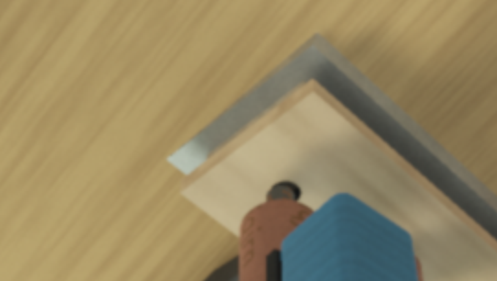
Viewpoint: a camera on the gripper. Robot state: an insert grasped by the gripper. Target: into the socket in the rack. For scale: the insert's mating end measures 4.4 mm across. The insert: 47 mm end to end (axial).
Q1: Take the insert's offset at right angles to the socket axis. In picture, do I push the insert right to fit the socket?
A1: Yes

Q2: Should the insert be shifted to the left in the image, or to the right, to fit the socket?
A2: It should be shifted to the right.

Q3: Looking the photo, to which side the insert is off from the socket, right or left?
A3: Left

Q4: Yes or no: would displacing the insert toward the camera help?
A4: No

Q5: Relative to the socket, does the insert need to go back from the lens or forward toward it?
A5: Back from the lens, 0.7 mm.
